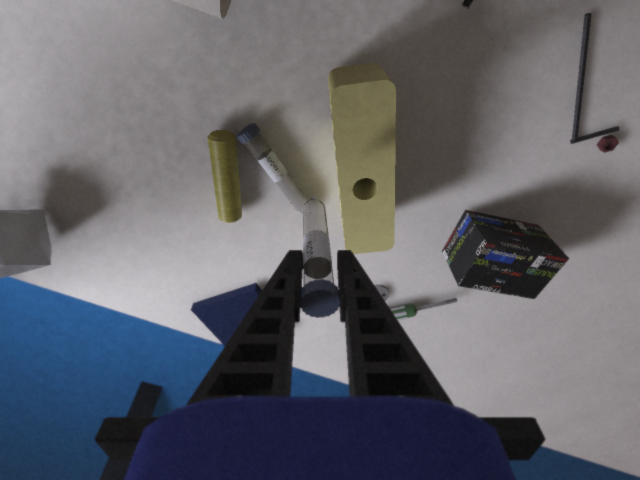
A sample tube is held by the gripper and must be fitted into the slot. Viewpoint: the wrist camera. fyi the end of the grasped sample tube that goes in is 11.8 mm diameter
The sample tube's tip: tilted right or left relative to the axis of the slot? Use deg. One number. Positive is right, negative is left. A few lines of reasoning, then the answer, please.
Tip at (313, 199)
50 mm back along its center line: (317, 259)
If it were straight, that would be at (313, 259)
The difference has a component of 3.9 px right
At about 2.39 px/mm, that's 3.9 / 2.39 = 1.6 mm
Its tail end leans asin(1.6 / 50) = 2° that way, so its tip points left
Final answer: -2
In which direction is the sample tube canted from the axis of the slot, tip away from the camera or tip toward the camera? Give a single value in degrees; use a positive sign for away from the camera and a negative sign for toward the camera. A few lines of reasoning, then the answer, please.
Tip at (313, 199)
50 mm back along its center line: (317, 259)
If it were straight, that would be at (313, 259)
The difference has a component of 0.0 px toward the camera
At about 1.86 px/mm, that's 0.0 / 1.86 = 0.0 mm
Its tail end leans asin(0.0 / 50) = 0° that way
Final answer: 0
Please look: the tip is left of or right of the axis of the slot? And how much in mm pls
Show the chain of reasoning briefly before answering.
Tip at (313, 199), slot at (365, 189)
Gap along the axis ≈ 21.6 mm
Pushed straight in, it lands at (313, 180)
Its miss has a component of 50.2 px left
Scale that way ≈ 1.71 px/mm
Offset = 50.2 / 1.71 = 29.4 mm
Final answer: left, 29.4 mm
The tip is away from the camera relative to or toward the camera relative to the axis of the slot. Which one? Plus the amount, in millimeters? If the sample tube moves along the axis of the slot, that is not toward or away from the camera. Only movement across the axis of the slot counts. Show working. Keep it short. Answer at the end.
Tip at (313, 199), slot at (365, 189)
Gap along the axis ≈ 21.6 mm
Pushed straight in, it lands at (313, 180)
Its miss has a component of 16.1 px toward the camera
Scale that way ≈ 1.52 px/mm
Offset = 16.1 / 1.52 = 10.6 mm
Final answer: toward, 10.6 mm
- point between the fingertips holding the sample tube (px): (320, 256)
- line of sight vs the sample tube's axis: 30 degrees
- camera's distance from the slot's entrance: 21.2 cm
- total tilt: 2 degrees
